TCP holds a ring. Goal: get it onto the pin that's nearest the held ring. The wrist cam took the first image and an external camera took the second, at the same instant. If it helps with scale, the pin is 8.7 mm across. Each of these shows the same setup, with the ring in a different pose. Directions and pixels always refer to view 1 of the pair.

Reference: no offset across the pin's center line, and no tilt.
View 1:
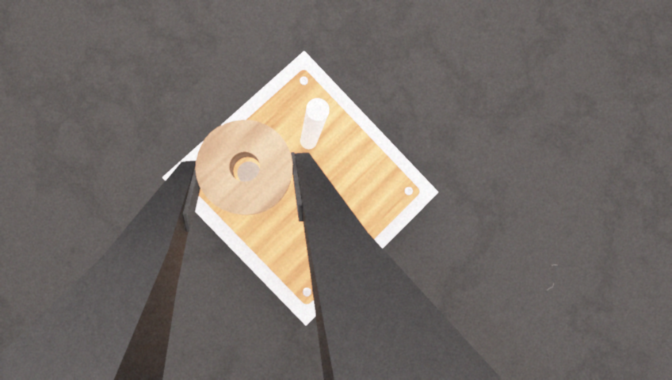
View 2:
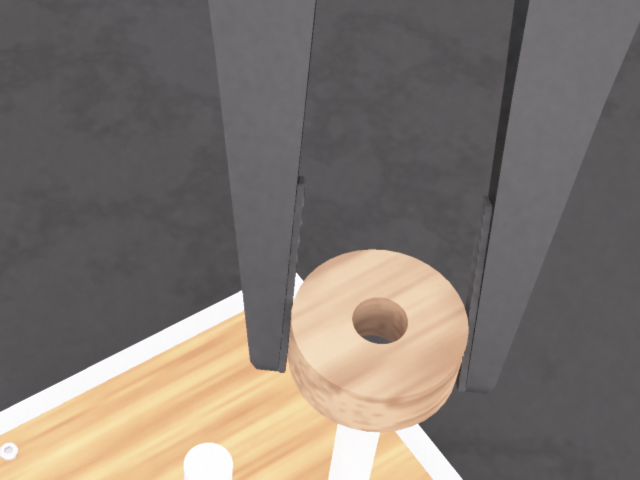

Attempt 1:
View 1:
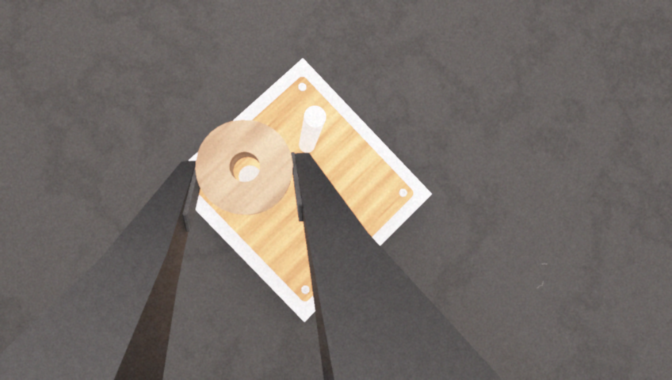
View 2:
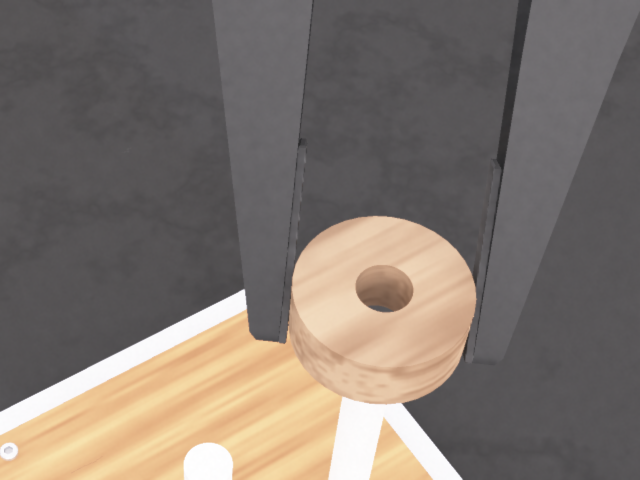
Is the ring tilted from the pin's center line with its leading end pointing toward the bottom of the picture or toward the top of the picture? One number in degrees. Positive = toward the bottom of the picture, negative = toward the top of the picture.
0.0
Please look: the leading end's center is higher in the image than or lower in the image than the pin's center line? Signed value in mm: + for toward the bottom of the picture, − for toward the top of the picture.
-0.3
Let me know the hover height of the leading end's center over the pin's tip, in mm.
16.1

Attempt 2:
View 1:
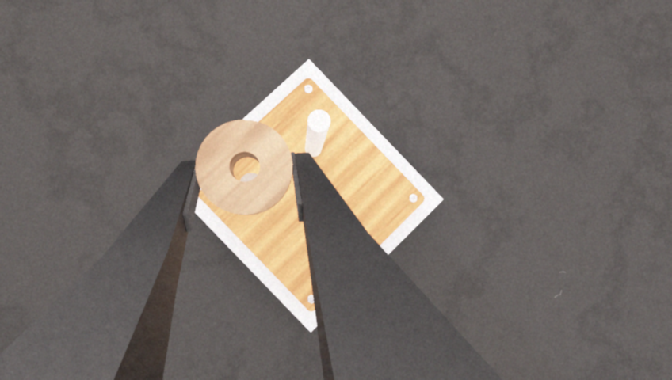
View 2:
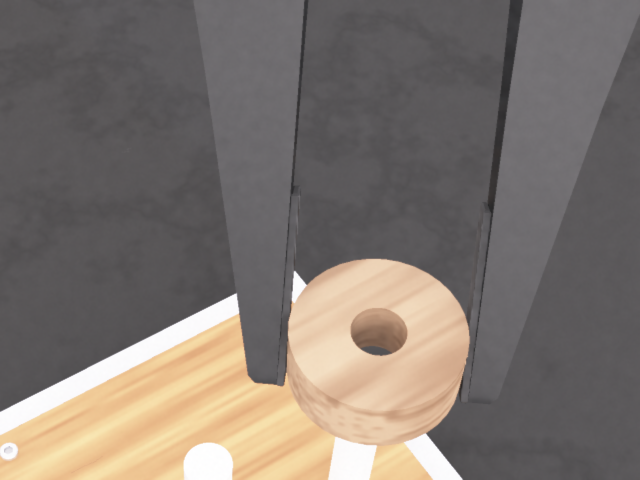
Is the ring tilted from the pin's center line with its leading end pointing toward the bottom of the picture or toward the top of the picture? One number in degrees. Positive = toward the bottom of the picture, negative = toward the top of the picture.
0.1
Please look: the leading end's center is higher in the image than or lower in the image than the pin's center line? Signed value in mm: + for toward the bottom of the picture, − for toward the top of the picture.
-4.1
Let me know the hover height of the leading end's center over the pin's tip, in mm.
8.4

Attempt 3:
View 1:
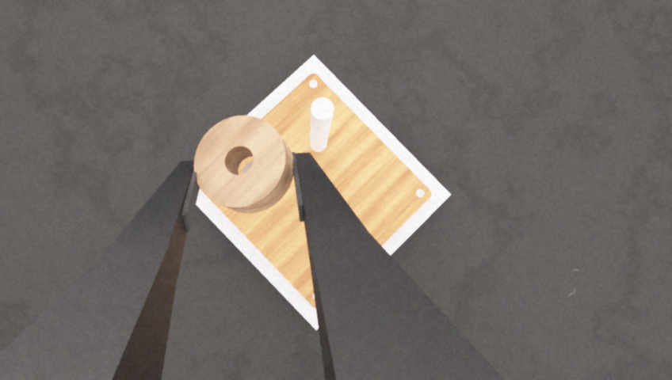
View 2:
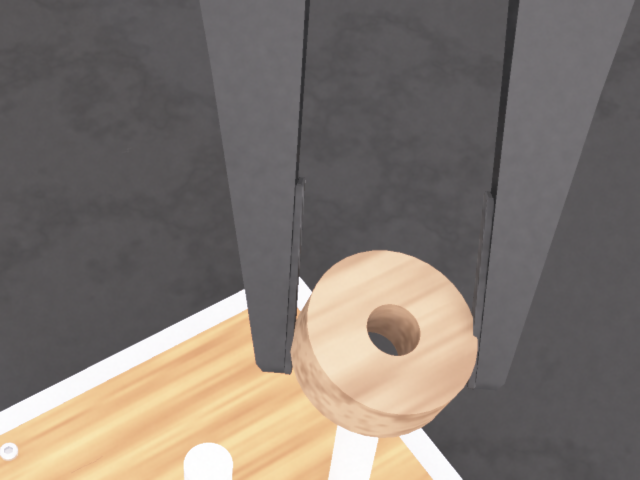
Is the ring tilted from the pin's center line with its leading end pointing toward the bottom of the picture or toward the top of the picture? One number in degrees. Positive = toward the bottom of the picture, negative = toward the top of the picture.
6.5
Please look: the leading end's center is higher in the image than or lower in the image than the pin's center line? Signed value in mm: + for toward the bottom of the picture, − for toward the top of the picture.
0.0
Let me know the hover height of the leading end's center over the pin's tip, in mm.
6.2

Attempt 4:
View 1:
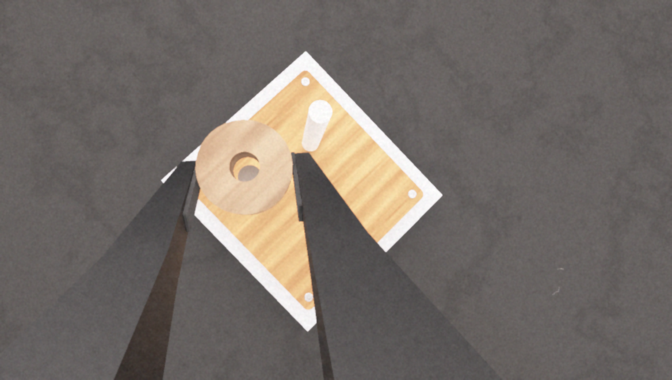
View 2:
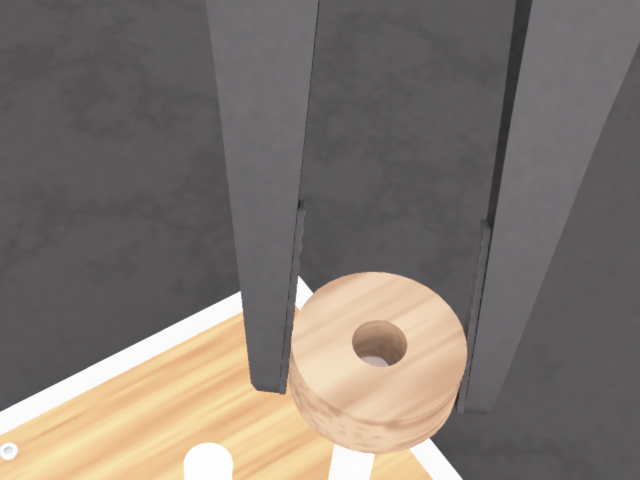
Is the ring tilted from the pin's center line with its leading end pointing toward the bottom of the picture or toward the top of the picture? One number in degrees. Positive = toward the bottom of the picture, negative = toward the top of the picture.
0.0
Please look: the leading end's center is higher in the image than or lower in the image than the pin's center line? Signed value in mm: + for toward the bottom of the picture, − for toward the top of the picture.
-1.9
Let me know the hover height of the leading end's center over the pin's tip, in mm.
1.5
